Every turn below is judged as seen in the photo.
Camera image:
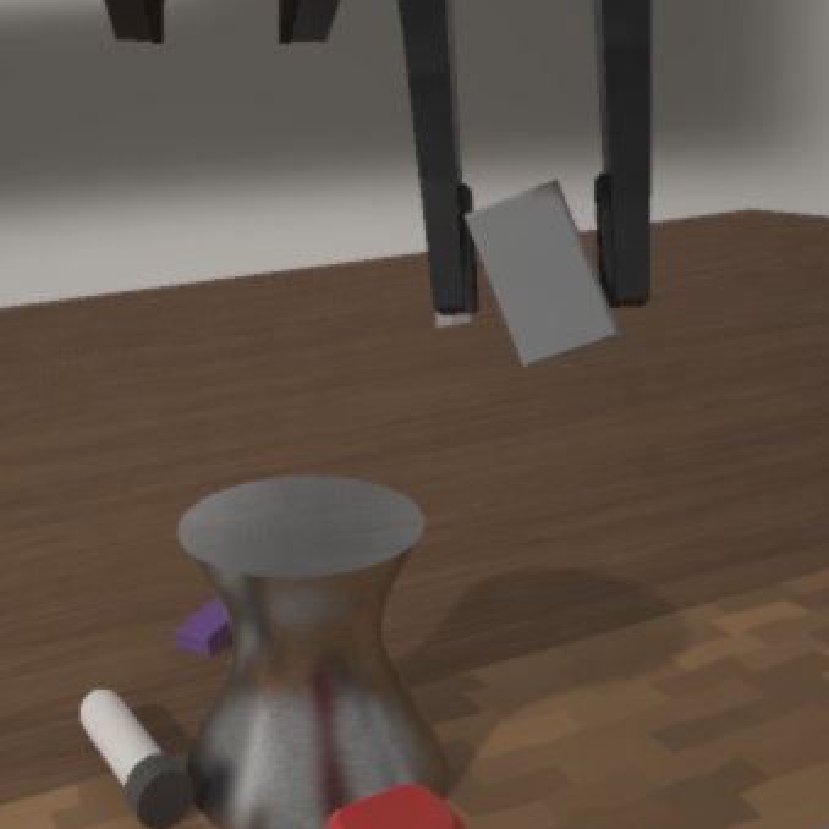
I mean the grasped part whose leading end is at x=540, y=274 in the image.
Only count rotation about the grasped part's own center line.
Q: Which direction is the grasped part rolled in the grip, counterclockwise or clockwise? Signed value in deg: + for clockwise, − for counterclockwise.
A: -18
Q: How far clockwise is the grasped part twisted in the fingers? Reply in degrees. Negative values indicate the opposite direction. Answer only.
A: -18
